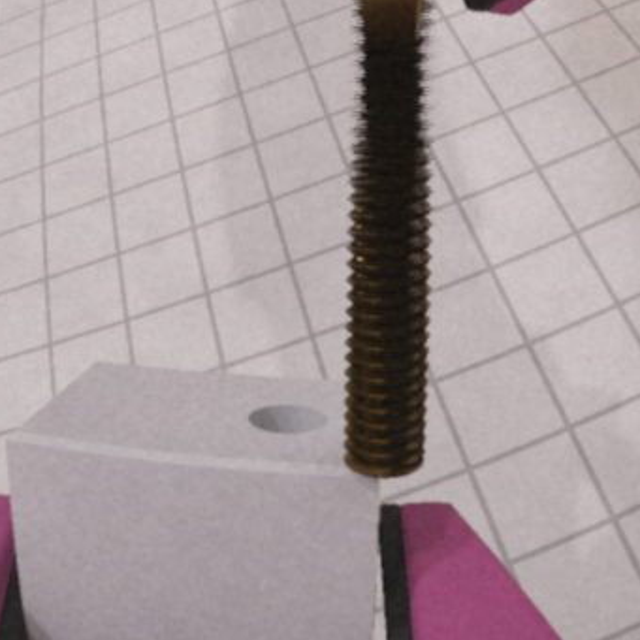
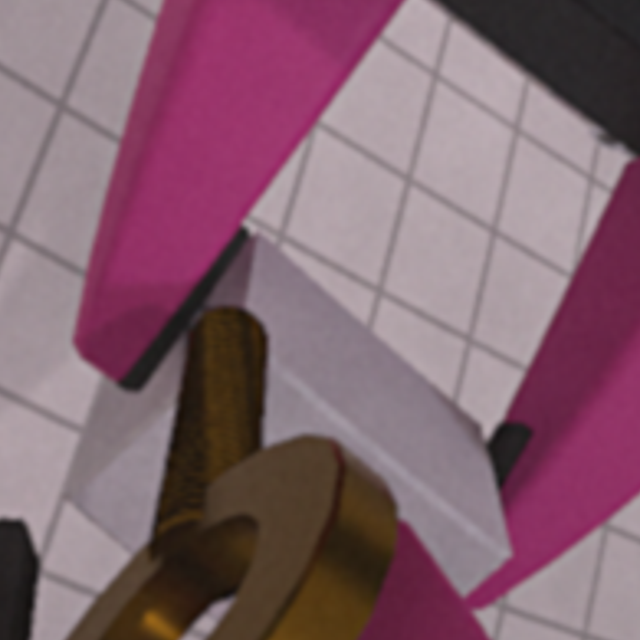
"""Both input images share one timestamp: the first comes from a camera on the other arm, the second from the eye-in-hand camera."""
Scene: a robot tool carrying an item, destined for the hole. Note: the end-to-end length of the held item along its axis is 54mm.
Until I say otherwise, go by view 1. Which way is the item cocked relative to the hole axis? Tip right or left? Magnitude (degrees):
0.6° right

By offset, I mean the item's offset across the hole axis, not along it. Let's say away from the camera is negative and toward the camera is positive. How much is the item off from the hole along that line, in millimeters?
+9 mm

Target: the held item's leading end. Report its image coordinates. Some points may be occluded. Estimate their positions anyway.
(384, 462)

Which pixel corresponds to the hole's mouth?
(287, 418)

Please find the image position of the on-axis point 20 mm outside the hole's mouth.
(291, 179)

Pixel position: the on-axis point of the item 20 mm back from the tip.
(390, 192)

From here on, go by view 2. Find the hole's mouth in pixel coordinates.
(232, 476)

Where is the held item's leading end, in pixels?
(229, 340)

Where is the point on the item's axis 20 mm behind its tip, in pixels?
(215, 452)

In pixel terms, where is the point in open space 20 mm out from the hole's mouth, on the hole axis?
(212, 610)

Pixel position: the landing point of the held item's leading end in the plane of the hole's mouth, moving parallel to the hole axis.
(229, 338)

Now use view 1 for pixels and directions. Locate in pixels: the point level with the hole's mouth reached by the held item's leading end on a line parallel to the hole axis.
(383, 465)

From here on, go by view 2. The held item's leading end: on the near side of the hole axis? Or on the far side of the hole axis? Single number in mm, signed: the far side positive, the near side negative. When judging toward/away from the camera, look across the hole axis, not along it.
-11
